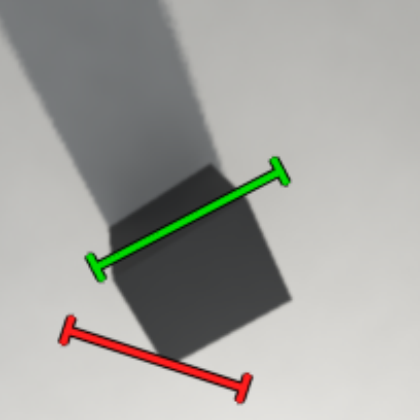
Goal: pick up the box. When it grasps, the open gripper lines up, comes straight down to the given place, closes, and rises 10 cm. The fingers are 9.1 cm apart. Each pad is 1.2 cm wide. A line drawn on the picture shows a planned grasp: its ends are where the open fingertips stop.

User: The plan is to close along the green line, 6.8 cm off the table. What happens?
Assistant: It's held firmly, and lifts cleanly.
